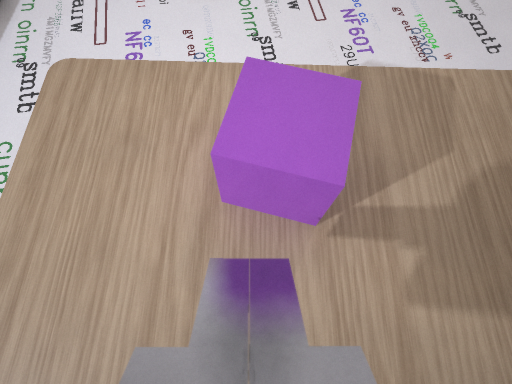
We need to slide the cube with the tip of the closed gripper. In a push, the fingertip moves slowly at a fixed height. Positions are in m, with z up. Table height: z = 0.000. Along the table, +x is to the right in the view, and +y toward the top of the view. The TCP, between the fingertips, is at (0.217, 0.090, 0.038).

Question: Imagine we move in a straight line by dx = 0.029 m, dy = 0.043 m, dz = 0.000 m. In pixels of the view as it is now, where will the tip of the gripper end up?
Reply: (320, 164)

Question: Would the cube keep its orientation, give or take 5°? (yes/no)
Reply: no

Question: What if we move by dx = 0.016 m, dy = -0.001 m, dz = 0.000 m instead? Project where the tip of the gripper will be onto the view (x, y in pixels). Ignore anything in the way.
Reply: (294, 273)

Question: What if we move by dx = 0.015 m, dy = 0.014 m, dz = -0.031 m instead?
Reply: (281, 249)

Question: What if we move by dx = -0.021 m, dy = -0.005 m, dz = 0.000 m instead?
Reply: (187, 284)

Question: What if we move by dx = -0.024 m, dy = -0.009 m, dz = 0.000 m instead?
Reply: (178, 298)

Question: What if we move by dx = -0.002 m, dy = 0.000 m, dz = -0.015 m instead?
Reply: (243, 276)

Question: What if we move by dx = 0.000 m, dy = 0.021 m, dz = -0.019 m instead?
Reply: (249, 227)
